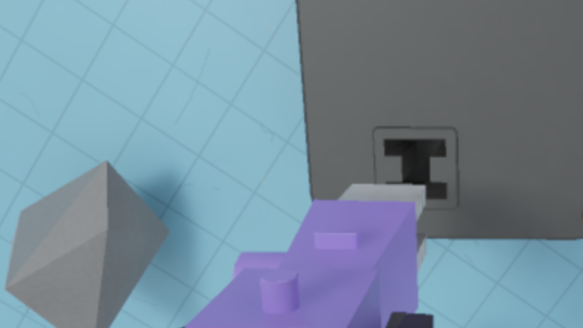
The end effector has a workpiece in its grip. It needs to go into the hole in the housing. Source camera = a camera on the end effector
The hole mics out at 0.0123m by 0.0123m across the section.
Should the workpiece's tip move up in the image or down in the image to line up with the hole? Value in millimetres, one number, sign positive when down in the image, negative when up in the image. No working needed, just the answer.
-3.6
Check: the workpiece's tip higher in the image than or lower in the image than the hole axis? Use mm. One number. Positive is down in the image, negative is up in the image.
3.6
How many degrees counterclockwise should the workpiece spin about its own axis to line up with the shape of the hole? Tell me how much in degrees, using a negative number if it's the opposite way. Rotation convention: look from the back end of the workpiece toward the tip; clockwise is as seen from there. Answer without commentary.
1
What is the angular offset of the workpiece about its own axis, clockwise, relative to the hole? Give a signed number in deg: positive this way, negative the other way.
1
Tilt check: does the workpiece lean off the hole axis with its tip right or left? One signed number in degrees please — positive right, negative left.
-1
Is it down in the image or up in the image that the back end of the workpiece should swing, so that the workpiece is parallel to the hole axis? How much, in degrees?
up, 2°
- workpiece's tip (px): (390, 218)
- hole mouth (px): (415, 169)
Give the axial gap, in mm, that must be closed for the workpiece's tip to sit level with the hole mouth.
Hard to tell when looking along the axis: probably 16 to 33 mm. A look from the side would settle it.
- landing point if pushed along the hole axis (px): (415, 186)
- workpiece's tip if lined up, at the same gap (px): (391, 197)
